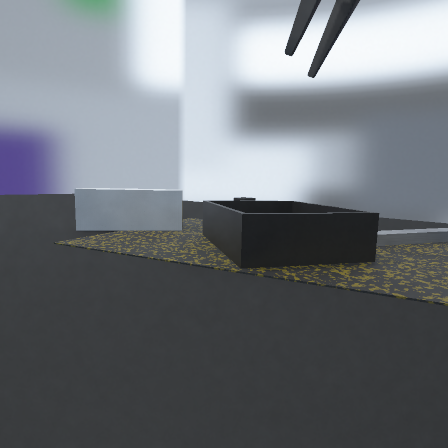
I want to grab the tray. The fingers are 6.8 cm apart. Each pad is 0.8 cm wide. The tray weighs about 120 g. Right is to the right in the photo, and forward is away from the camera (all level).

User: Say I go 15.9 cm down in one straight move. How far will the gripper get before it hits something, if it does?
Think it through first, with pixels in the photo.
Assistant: Path of the gripper's tip: [300, 67] to [292, 219]
Height above the table: 18.4 cm to 2.5 cm
After 14.1 cm, a finger hits the tray at [306, 202].
Answer: About 14.1 cm
